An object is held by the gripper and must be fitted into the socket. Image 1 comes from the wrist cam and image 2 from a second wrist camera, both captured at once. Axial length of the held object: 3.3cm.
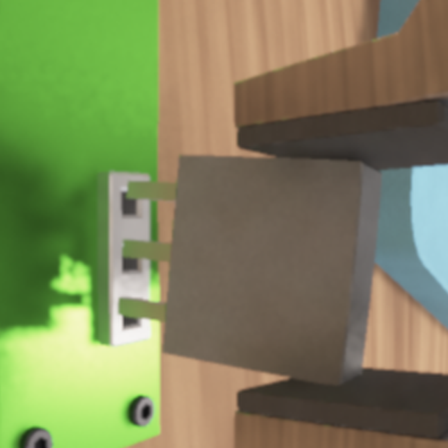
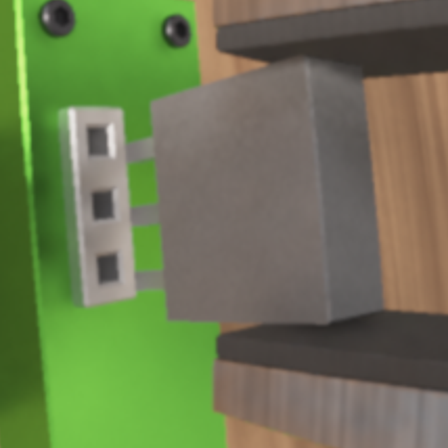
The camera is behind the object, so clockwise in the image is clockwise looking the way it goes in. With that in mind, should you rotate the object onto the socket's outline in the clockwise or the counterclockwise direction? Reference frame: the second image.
Rotate it in the counterclockwise direction.

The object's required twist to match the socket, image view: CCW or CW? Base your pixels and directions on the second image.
CCW

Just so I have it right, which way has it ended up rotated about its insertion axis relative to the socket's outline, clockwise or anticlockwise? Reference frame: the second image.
Clockwise

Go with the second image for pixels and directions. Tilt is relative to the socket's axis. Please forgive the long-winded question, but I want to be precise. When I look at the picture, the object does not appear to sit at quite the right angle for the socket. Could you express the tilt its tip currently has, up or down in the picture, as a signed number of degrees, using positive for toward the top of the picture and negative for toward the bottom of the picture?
-4°

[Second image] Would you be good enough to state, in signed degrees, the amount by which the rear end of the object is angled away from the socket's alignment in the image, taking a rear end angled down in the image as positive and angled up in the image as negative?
-4°

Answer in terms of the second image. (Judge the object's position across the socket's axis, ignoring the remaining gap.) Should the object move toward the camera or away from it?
toward

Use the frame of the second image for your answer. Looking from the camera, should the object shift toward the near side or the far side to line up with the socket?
Near side

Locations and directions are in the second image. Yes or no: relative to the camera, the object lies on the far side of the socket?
Yes

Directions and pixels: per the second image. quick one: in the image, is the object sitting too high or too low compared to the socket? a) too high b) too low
b

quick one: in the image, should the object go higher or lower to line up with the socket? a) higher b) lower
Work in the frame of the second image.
a

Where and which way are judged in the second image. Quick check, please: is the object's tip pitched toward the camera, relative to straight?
No
